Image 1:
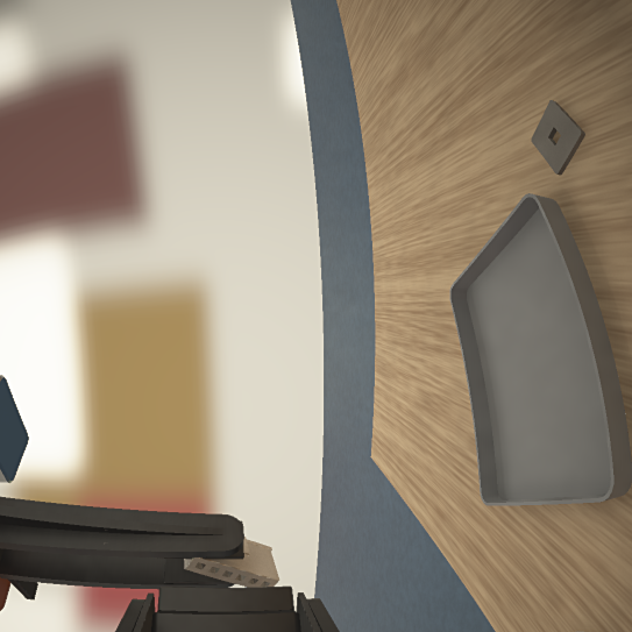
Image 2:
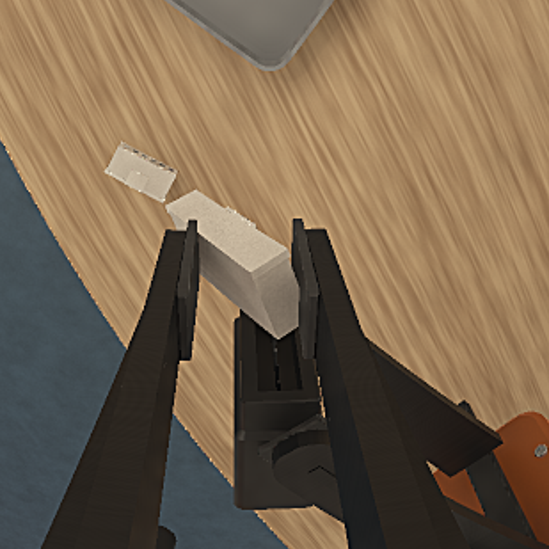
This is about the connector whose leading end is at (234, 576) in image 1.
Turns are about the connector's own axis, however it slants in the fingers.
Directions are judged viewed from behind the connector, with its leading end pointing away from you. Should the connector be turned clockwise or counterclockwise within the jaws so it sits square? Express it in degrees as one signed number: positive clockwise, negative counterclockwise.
31.1

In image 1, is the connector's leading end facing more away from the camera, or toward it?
toward

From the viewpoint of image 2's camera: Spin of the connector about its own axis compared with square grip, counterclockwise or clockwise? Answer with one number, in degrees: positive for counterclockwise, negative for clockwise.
31.1

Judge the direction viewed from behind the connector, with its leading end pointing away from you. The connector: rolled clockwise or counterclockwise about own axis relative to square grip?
counterclockwise
